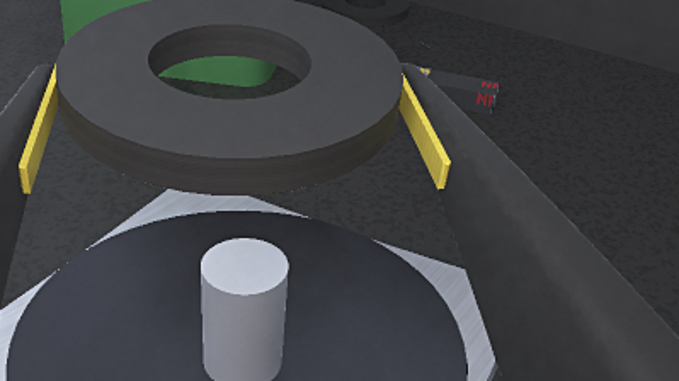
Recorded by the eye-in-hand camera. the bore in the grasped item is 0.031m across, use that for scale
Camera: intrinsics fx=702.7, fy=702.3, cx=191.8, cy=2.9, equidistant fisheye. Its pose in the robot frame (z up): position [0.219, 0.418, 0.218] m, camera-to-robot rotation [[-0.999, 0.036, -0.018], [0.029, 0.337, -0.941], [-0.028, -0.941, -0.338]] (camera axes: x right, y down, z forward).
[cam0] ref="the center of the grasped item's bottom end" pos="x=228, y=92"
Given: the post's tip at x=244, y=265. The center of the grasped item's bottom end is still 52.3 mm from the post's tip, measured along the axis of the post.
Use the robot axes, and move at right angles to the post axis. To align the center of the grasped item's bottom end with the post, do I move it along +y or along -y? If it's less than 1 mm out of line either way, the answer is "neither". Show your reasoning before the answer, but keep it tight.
Move right ≈ 3.5 mm, along [-1.00, 0.09, 0.00]
Move farther from the camera ≈ 9.3 mm, along [-0.09, -1.00, 0.00]
y: 3.5 × 0.09 + 9.3 × -1.0 = -9.0 mm
Answer: -y
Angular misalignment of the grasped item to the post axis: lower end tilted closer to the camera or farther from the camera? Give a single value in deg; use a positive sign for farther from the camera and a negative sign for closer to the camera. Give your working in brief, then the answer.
If it were straight, the grasped item would be seen about 63° from end-on
It's seen about 60° from end-on
Its top leans 63 - 60 = 3° closer to the camera, so its lower end points farther from the camera
Answer: 3
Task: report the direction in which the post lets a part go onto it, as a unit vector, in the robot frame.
[0.00, 0.00, -1.00]
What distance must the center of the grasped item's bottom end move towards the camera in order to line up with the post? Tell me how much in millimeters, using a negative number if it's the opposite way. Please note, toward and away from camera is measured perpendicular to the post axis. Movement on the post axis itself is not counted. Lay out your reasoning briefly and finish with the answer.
Lower end at x=228, y=92, post at x=244, y=265
Gap along the axis ≈ 52.3 mm
Pushed straight on, it lands at x=229, y=291
Its miss has a component of 25.8 px closer to the camera
Scale that way ≈ 2.77 px/mm
Offset = 25.8 / 2.77 = 9.3 mm
Answer: -9.3
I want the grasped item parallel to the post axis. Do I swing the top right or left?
Left
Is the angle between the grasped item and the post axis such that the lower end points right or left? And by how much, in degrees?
Left, 2°
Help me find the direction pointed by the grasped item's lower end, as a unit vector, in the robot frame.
[0.03, -0.05, -1.00]
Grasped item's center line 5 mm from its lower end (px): x=229, y=69
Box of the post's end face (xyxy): [200, 238, 287, 294]
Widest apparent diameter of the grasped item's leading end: 338 px
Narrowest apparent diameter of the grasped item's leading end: 173 px
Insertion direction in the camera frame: [0.03, 0.94, 0.34]
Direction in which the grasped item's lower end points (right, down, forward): [-0.01, 0.92, 0.39]
